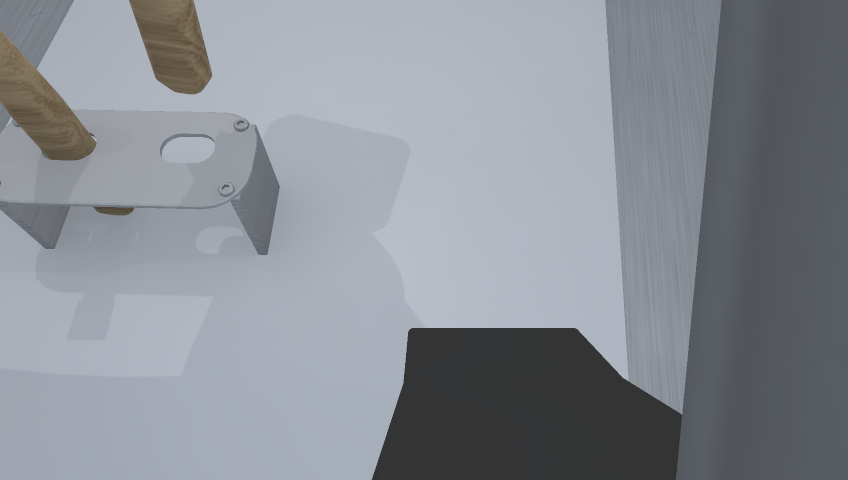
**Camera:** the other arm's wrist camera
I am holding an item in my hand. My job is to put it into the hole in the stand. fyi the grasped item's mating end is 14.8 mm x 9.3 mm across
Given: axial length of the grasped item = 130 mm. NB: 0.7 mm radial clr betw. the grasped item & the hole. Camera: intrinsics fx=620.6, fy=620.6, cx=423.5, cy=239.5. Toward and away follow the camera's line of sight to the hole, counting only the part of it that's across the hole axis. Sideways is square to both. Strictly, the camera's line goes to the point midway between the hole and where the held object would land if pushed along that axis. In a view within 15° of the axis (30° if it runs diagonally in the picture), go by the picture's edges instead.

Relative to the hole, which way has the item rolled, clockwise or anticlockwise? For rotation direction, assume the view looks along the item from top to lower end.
Clockwise

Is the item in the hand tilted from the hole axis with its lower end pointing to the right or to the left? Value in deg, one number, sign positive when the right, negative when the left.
-8

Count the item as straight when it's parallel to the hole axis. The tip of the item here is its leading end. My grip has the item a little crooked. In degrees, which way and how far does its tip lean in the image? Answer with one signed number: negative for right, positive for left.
8°

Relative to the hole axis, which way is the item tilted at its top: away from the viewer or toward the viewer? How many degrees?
6° away

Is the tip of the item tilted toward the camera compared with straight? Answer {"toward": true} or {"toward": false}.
{"toward": true}
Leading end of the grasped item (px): [187, 87]
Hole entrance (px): [187, 148]
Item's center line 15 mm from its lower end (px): [172, 37]
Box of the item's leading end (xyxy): [170, 79, 204, 94]
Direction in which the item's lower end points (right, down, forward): [-0.05, 0.62, 0.78]
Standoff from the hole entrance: 21 mm
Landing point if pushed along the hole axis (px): [212, 136]
